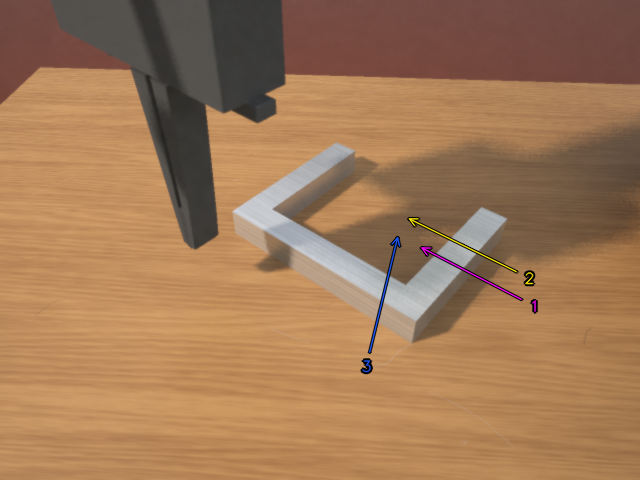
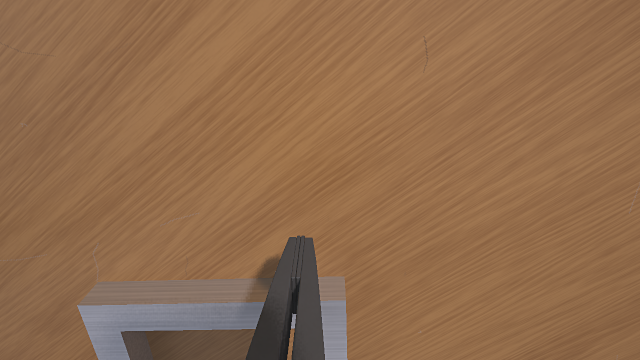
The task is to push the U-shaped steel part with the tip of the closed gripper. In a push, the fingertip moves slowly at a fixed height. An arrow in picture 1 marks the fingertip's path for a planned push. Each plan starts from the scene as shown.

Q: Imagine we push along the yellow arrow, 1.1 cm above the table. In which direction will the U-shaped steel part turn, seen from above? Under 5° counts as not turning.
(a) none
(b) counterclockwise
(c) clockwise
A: b

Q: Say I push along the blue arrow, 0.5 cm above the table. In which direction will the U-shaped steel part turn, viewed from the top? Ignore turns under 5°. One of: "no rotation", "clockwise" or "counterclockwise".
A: counterclockwise

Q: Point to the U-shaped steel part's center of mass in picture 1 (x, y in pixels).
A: [354, 237]
